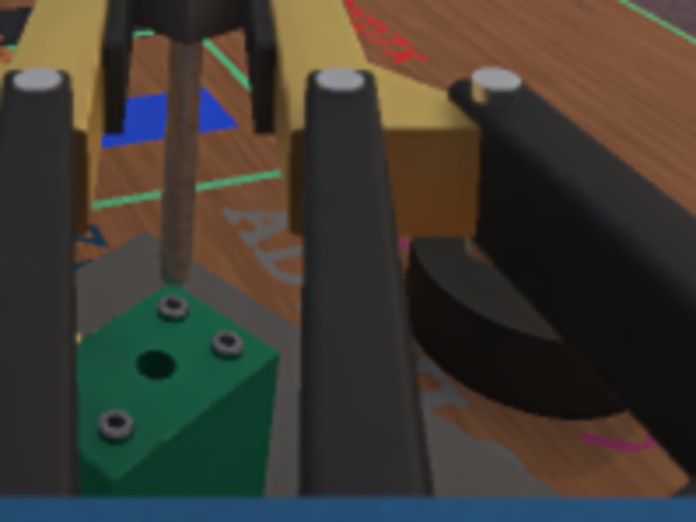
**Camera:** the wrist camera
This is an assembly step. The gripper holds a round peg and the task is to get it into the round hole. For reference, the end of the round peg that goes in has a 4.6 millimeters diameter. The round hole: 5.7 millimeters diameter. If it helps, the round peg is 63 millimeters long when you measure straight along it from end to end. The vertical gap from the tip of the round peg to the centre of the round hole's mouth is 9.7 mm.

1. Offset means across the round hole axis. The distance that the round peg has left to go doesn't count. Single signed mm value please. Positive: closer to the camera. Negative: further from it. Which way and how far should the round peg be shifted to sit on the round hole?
3.8
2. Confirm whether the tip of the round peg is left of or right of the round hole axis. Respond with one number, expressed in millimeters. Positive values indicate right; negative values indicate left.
+1.4
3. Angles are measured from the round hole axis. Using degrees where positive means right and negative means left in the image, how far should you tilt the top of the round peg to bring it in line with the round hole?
2°
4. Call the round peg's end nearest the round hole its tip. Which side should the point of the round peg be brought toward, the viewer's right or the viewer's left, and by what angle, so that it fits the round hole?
The viewer's left, 2°
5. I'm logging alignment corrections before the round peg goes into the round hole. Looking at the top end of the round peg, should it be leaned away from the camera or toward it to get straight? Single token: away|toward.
toward
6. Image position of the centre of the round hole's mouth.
[156, 364]
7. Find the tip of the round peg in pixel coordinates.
[173, 283]
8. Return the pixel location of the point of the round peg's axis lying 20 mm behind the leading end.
[181, 142]
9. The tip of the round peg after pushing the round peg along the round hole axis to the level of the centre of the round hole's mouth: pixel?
[168, 346]
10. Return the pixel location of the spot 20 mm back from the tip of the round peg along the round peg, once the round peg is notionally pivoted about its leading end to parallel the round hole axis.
[186, 149]
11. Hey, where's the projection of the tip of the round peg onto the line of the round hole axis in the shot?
[162, 300]
